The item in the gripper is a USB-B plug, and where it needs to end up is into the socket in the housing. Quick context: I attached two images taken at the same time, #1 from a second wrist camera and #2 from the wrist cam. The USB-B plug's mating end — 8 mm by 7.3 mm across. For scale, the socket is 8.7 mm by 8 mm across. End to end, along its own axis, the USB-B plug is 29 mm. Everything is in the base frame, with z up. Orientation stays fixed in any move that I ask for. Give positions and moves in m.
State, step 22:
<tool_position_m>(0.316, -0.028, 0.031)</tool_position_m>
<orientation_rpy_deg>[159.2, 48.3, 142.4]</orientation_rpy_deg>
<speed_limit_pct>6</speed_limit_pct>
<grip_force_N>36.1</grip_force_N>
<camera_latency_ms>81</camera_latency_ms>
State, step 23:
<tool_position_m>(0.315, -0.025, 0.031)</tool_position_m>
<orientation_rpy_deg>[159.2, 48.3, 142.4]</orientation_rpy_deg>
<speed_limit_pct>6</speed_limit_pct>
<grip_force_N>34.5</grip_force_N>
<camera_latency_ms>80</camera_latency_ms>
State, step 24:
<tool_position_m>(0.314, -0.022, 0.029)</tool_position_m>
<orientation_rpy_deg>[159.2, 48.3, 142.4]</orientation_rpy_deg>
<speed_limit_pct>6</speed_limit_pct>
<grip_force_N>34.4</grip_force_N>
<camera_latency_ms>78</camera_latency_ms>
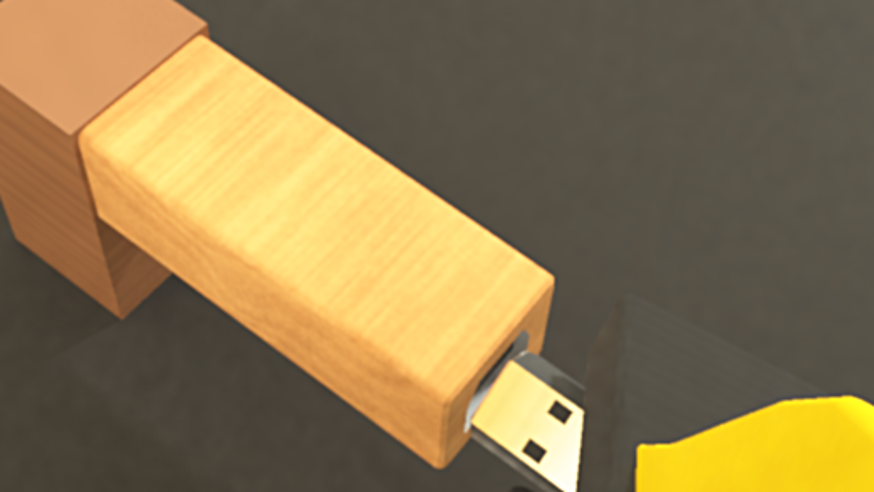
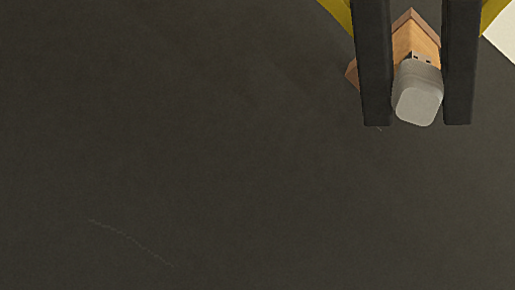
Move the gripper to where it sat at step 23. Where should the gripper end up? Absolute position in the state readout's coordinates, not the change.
(0.315, -0.025, 0.031)
